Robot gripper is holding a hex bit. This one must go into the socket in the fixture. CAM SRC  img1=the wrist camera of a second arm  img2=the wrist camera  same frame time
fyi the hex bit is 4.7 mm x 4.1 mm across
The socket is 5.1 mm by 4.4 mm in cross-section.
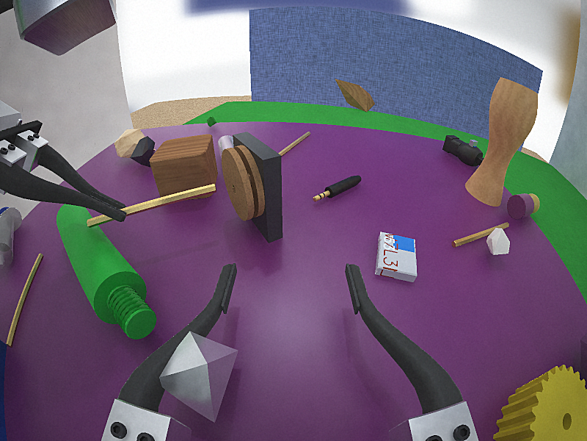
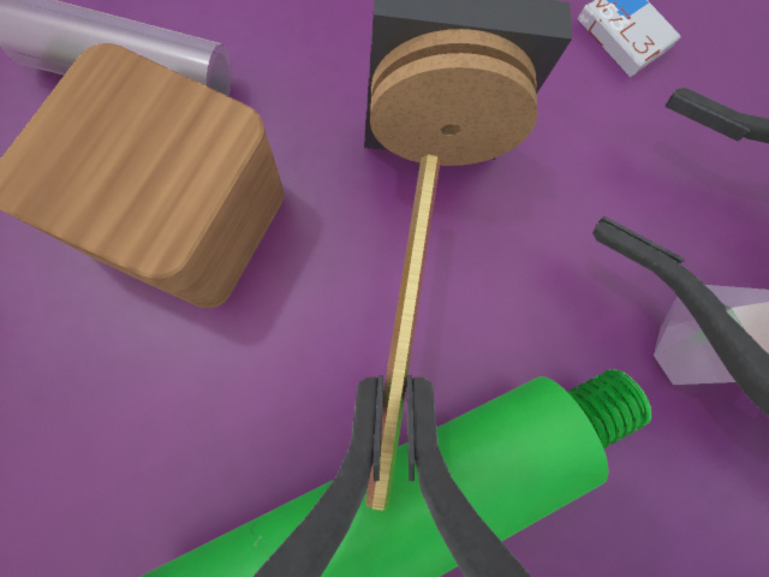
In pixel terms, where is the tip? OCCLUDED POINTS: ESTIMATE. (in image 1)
x=215, y=187

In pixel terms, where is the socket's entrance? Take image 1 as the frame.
x=234, y=189

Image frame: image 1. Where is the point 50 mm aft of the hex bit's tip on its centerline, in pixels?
x=128, y=211

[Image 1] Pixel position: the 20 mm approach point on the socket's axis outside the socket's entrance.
x=198, y=200

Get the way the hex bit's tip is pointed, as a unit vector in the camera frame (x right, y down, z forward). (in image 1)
[0.91, -0.25, 0.33]

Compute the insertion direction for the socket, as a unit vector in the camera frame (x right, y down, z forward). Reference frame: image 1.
[0.85, -0.32, 0.41]

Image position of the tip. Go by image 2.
x=430, y=158

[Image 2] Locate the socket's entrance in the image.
x=451, y=130

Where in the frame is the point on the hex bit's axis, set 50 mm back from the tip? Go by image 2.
x=398, y=369

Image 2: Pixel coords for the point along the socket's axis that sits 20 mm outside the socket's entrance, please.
x=450, y=206

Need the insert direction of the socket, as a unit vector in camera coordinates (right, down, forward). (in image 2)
[0.03, -0.98, 0.22]

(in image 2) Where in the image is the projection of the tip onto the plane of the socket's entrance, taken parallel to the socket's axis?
x=431, y=126

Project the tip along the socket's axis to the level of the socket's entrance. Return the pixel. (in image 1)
x=230, y=183

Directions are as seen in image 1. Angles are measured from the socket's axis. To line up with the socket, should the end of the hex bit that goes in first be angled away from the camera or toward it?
away

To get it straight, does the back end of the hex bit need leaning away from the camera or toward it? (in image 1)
Toward the camera

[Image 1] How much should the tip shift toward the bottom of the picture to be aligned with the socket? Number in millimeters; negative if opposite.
3.5

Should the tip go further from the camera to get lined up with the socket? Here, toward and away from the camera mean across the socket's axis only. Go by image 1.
no

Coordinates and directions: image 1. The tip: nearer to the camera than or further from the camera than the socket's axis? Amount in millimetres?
further, 3.9 mm

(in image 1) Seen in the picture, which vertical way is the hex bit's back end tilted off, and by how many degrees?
Up, 4°

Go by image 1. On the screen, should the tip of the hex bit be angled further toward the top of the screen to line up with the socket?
Yes

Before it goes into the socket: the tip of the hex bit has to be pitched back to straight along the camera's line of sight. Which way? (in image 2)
Toward the lens
